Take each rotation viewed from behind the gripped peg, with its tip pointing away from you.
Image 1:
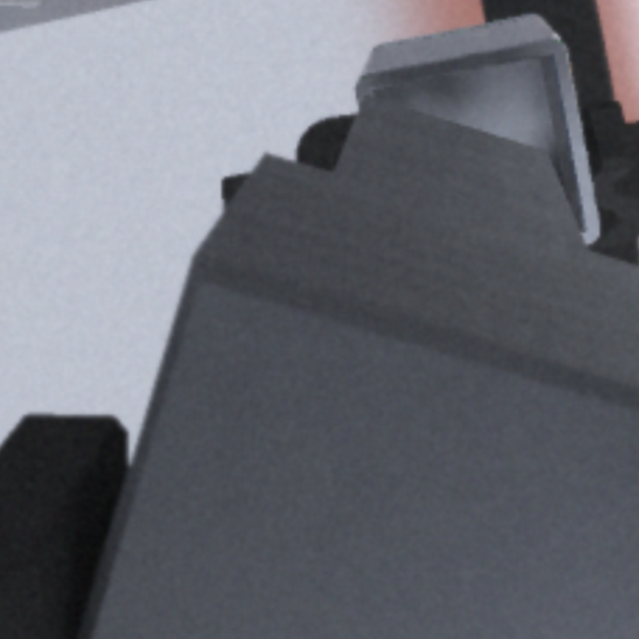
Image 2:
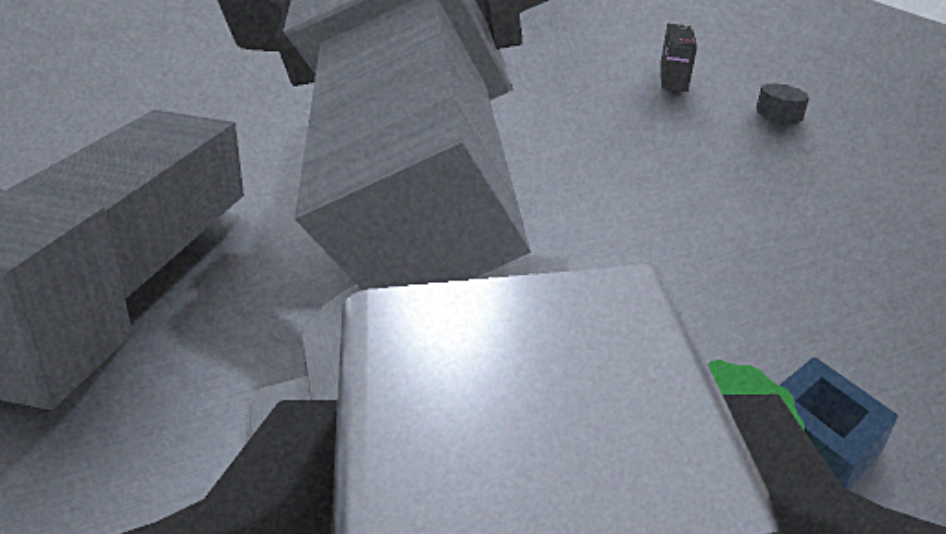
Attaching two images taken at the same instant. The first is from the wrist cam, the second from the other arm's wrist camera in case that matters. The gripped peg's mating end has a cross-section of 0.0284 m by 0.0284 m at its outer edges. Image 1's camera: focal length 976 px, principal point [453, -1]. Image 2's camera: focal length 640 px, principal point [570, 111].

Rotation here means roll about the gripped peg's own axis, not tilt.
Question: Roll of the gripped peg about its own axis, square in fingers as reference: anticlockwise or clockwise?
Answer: Clockwise
